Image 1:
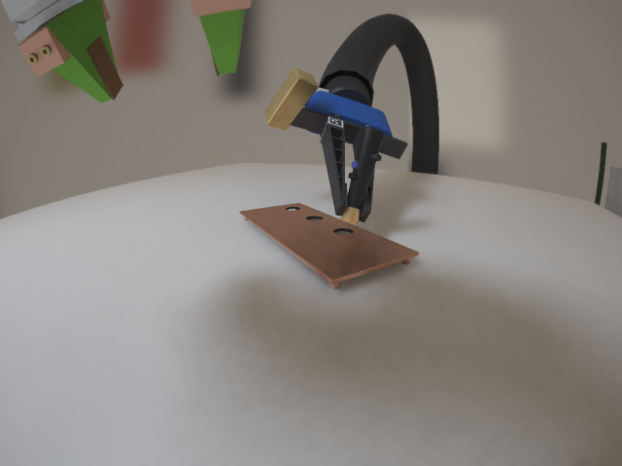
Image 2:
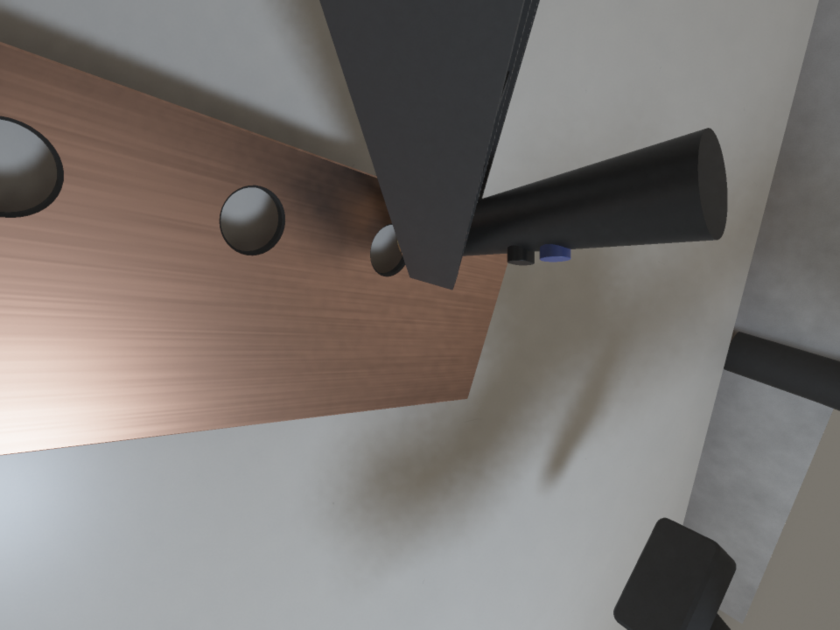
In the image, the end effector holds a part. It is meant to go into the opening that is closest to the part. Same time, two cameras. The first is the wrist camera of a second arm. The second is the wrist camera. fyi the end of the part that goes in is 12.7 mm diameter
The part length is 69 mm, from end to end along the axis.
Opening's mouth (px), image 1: [343, 231]
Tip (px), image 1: [348, 222]
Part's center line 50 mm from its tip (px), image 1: [366, 156]
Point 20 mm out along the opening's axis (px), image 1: [344, 204]
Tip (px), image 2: [413, 240]
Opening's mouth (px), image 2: [391, 250]
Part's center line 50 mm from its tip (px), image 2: [600, 205]
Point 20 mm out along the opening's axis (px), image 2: [445, 268]
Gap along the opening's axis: 6 mm
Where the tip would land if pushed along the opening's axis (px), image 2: [397, 235]
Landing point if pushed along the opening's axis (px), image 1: [348, 230]
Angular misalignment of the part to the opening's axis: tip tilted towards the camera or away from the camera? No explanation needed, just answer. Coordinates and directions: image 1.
Towards
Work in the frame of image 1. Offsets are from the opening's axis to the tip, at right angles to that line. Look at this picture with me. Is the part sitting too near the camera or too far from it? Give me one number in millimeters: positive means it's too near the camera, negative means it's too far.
-2 mm
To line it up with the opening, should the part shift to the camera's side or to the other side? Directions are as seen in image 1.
the camera's side
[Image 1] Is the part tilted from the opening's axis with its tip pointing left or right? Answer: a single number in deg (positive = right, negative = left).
-14
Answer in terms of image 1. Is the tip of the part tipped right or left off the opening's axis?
Left
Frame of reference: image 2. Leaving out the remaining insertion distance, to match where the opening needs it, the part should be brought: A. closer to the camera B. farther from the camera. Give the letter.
A
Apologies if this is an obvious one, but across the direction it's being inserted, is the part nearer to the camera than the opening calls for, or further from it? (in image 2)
further
